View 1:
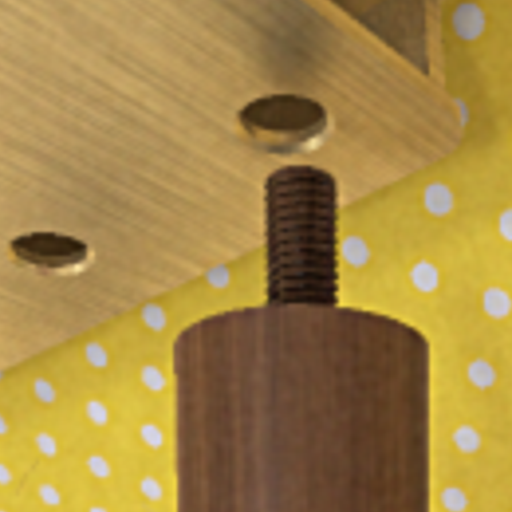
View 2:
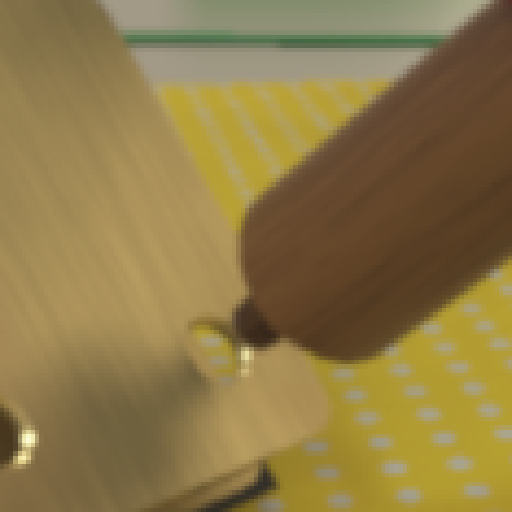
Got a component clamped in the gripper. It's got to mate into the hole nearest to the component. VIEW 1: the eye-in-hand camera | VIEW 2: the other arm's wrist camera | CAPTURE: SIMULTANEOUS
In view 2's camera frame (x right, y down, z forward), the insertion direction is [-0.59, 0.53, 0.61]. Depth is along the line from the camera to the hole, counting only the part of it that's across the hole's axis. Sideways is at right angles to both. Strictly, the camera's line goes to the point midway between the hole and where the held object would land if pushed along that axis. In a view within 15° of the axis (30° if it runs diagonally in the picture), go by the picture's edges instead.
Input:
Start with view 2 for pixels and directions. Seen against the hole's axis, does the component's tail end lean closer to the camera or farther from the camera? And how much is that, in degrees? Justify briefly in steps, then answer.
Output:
Leading end at (254, 326)
50 mm back along its center line: (460, 164)
If it were straight, that would be at (472, 143)
The difference has a component of 21.0 px closer to the camera
At about 4.73 px/mm, that's 21.0 / 4.73 = 4.4 mm
Its tail end leans asin(4.4 / 50) = 5° that way, so its leading end points farther from the camera
Final answer: Closer, 5°

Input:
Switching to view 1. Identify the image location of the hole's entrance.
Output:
(284, 125)

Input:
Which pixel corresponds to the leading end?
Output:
(300, 181)

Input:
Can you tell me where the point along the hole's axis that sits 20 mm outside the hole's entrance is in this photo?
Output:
(291, 299)

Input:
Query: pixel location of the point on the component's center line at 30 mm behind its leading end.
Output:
(303, 456)

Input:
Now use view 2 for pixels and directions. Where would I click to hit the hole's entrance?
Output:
(218, 349)

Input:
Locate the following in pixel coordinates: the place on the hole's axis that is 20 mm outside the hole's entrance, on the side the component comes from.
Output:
(296, 283)

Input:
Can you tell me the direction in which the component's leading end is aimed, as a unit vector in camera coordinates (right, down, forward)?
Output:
[-0.55, 0.48, 0.68]

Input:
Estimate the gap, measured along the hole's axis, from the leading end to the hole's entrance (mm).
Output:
7.0 mm

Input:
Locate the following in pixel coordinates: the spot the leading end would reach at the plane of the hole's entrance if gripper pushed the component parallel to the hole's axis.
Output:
(227, 348)

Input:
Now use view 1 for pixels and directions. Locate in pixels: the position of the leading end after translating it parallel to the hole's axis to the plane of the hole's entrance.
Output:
(298, 120)

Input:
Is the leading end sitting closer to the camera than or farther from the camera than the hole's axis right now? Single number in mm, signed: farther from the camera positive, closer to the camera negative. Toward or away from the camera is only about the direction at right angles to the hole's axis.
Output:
-0.8
